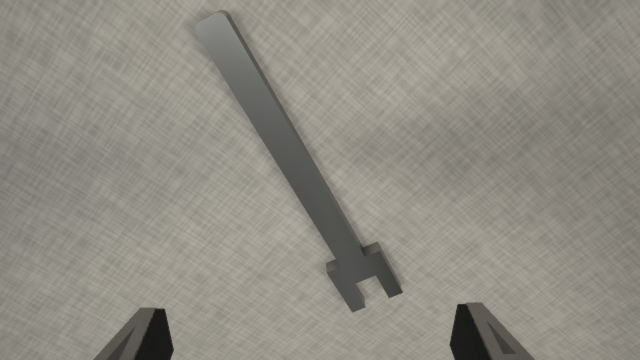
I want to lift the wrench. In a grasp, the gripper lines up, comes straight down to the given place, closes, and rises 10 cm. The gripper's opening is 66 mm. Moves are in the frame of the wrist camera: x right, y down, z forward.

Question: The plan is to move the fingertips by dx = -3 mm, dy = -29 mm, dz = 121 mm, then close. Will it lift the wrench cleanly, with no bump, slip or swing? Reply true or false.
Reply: true
